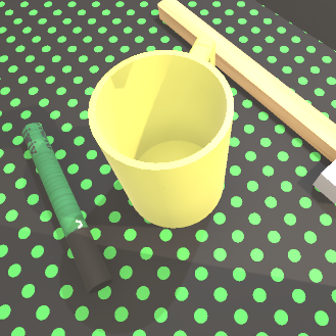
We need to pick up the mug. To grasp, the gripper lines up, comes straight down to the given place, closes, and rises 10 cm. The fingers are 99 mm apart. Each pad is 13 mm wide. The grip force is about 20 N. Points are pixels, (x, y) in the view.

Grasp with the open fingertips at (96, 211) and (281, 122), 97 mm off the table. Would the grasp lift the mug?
No
